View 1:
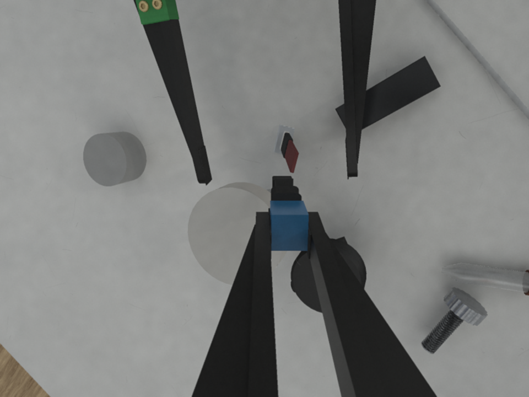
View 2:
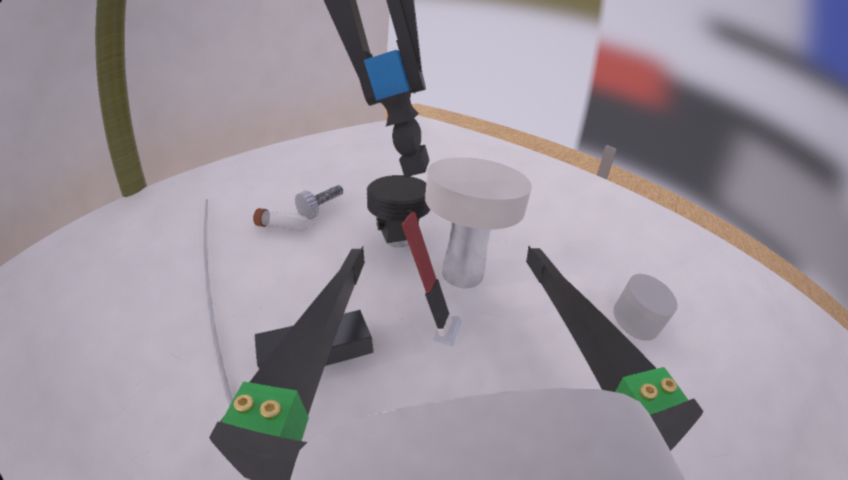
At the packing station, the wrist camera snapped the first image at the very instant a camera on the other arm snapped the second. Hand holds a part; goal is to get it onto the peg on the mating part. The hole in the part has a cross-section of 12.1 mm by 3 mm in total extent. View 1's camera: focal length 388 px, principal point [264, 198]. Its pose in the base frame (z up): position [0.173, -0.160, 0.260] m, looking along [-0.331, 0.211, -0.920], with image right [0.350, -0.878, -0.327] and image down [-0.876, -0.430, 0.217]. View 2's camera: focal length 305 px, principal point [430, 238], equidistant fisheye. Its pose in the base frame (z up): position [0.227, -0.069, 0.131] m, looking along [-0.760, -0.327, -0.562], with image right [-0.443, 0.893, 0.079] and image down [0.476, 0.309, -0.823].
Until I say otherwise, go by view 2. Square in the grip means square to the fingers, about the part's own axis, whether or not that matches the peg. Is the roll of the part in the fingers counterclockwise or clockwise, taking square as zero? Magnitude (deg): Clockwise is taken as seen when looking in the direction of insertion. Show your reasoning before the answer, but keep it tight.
Across its leading end, its midline runs from [407, 171] to [428, 166]
Square in the fingers, that would run from [407, 171] to [428, 166]
So it's rolled about 0°
Final answer: 0°
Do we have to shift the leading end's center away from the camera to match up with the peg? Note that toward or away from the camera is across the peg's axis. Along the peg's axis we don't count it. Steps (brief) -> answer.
View 2: leading end at [417, 168], peg at [408, 217]
View 1: leading end at [281, 194], peg at [294, 162]
Let g be the gap along the axis, d the offset away from view 2's camera, and s the offset to the right in view 2
s ≈ 10.4 mm
In view 2 it looks 19.0 mm out along the axis: 0.93 g + 0.36 d - 0.02 s = 19.0
In view 1 it looks 11.4 mm out along the axis: 0.25 g + 0.95 d - 0.17 s = 11.4
Solving: g = 17.0 mm, d = 9.4 mm
Final answer: No
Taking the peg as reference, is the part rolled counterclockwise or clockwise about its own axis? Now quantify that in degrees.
13° counterclockwise
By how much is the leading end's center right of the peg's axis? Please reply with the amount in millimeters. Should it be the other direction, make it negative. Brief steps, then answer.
Leading end at [417, 168], peg at [408, 217]
Gap along the axis ≈ 16.9 mm
Pushed straight on, it lands at [428, 203]
Its miss has a component of 23.5 px right
Scale that way ≈ 2.26 px/mm
Offset = 23.5 / 2.26 = 10.4 mm
Final answer: +10.4
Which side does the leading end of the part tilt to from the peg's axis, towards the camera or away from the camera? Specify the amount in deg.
2° away
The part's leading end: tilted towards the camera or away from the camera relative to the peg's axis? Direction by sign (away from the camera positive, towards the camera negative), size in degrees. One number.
+2
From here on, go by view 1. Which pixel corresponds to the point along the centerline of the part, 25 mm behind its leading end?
[284, 210]
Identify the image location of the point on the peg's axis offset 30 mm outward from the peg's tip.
[301, 178]
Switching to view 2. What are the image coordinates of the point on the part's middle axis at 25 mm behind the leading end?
[401, 114]
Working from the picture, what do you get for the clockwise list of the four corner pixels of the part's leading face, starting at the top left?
[410, 164], [430, 160], [425, 172], [404, 177]
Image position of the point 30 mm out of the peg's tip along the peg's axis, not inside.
[386, 151]
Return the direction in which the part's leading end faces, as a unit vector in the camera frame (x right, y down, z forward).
[0.26, 0.84, 0.47]
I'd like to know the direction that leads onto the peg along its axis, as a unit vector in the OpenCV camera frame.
[0.27, 0.86, 0.44]
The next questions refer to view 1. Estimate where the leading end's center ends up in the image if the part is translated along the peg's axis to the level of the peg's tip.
[279, 184]
